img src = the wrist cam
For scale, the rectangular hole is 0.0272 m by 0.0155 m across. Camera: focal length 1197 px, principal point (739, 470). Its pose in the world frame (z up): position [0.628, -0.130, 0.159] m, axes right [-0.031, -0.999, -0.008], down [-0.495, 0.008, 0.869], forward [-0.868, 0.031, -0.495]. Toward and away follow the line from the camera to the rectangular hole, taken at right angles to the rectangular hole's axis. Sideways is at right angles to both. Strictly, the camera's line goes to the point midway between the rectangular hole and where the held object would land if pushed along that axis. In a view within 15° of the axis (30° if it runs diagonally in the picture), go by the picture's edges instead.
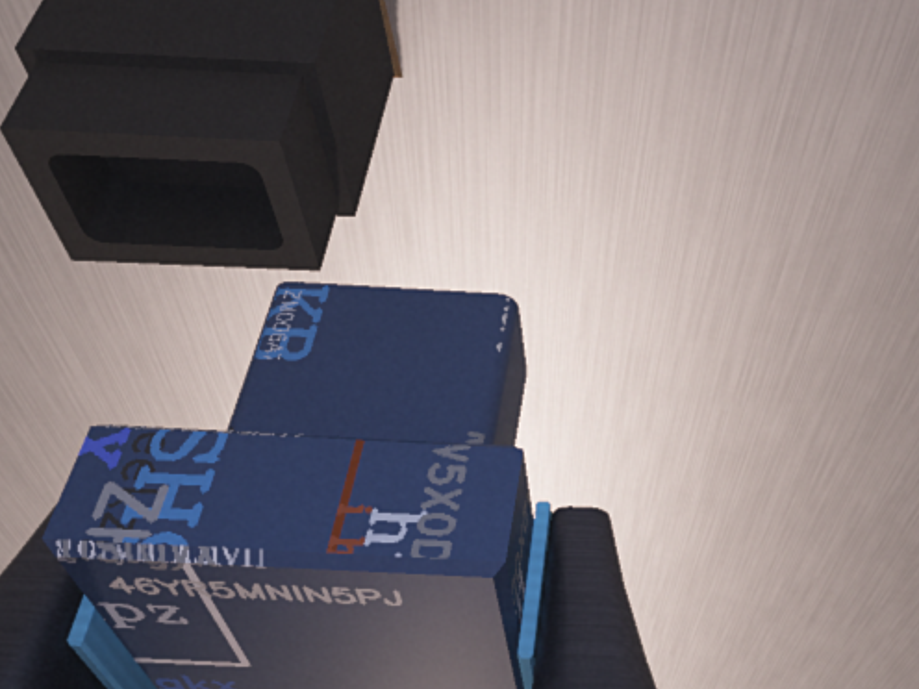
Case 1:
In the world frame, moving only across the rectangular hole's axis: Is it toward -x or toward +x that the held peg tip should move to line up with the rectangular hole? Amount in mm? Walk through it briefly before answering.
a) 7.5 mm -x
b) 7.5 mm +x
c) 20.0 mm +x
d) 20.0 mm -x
Move to the right ≈ -30.0 mm, along [-0.50, -0.86, 0.04]
Move away from the viewer ≈ 26.2 mm, along [-0.86, 0.50, 0.09]
x: -30.0 × -0.5 + 26.2 × -0.86 = -7.5 mm
=> a
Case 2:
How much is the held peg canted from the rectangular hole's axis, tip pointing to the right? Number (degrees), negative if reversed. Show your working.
Tip at (408, 325)
30 mm back along its center line: (352, 549)
If it were straight, that would be at (358, 550)
The difference has a component of 6.1 px to the left
At about 10.44 px/mm, that's 6.1 / 10.44 = 0.6 mm
Its back end leans asin(0.6 / 30) = 1° that way, so its tip points to the right
=> 1
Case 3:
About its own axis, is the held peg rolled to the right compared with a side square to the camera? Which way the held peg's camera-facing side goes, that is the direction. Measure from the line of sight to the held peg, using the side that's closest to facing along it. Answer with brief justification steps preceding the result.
Across its tip, its midline runs from (301, 319) to (514, 331)
Square to the camera, that would run from (298, 296) to (512, 353)
So it's rolled about 18° to the left
=> No
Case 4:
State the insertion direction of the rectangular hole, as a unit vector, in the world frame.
[-0.10, 0.01, -0.99]
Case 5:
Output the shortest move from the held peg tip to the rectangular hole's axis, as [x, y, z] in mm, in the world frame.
[-7.5, 39.1, 1.1]
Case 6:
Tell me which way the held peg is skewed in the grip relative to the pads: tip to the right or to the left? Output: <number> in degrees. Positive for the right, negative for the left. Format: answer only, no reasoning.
1
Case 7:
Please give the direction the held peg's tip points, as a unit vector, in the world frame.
[-0.11, -0.01, -0.99]
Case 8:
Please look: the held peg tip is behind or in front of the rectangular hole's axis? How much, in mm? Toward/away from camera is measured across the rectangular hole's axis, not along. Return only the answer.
In front, 26.2 mm
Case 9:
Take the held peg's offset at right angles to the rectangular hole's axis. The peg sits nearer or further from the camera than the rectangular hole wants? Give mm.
Nearer, 26.2 mm.
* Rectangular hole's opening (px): (169, 204)
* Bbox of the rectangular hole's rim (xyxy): [42, 153, 287, 250]
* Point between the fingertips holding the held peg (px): (357, 541)
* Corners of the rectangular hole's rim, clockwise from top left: (42, 153), (257, 163), (287, 250), (88, 242)
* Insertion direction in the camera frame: [0.00, -0.81, 0.58]
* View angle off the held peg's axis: 50°
